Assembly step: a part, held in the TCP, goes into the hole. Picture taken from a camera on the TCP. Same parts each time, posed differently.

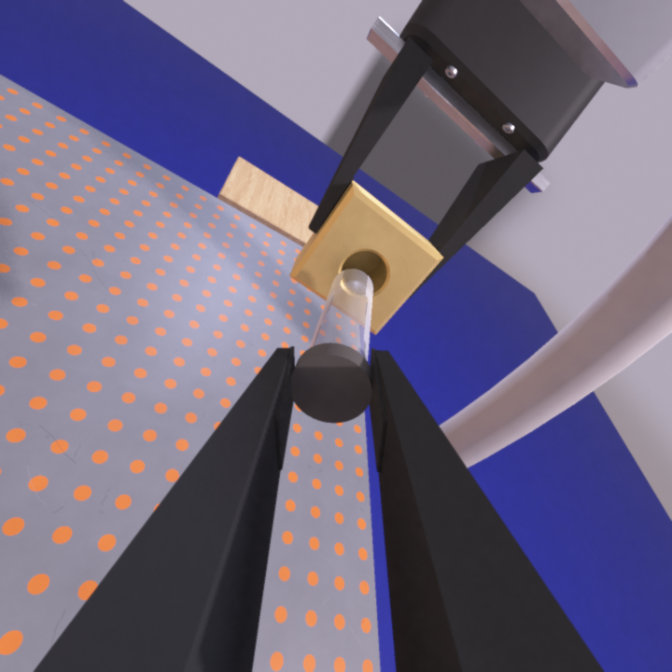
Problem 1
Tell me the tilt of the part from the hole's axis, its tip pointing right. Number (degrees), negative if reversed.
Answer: 6
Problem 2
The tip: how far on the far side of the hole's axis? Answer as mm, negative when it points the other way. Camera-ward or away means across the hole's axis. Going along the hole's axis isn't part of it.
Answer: 2
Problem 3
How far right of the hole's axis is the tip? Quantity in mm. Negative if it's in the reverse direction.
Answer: -6
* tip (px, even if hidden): (352, 287)
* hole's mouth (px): (364, 274)
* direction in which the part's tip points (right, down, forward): [0.11, -0.46, 0.88]
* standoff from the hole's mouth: 9 mm

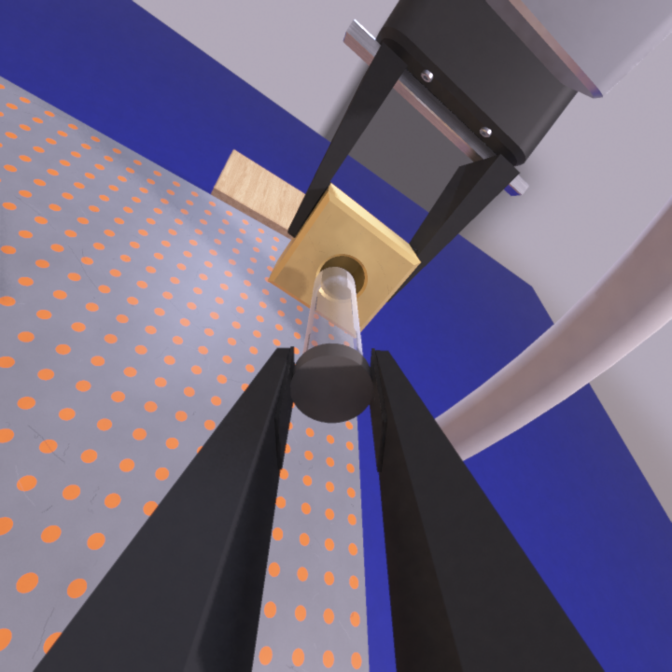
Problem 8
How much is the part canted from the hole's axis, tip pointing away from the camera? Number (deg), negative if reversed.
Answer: 0
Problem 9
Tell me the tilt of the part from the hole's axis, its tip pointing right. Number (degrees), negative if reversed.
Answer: 0
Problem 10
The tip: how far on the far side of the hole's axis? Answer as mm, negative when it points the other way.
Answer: 0
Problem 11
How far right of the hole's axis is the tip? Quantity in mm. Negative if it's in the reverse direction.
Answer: -3
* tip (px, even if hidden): (334, 286)
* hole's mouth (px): (341, 279)
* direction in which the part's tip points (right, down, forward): [0.01, -0.47, 0.88]
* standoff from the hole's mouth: 8 mm

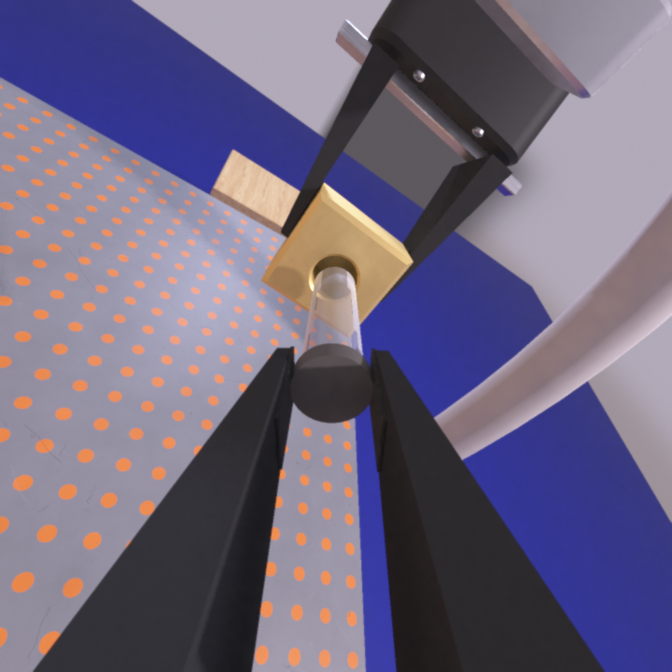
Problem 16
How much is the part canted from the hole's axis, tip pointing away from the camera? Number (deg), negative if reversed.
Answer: 0
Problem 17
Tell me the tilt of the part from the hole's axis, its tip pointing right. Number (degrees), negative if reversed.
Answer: 0
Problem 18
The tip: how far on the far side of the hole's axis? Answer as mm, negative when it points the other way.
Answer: 0
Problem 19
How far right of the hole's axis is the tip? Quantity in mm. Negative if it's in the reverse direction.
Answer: 0
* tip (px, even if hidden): (334, 286)
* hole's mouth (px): (334, 279)
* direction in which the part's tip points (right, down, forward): [0.01, -0.47, 0.88]
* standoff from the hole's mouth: 9 mm

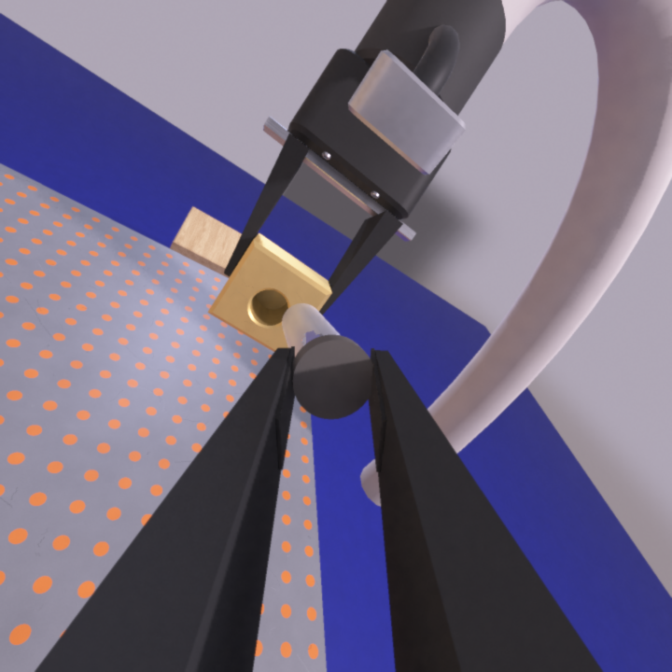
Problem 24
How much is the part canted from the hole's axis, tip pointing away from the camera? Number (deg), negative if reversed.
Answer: 8
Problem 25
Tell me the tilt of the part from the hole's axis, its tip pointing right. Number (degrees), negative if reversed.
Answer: -5
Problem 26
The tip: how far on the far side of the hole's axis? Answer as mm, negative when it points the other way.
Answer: -9
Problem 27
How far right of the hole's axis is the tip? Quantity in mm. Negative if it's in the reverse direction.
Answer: 16
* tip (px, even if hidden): (301, 322)
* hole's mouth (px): (269, 308)
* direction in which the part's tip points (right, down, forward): [-0.20, -0.23, 0.95]
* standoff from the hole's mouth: 43 mm
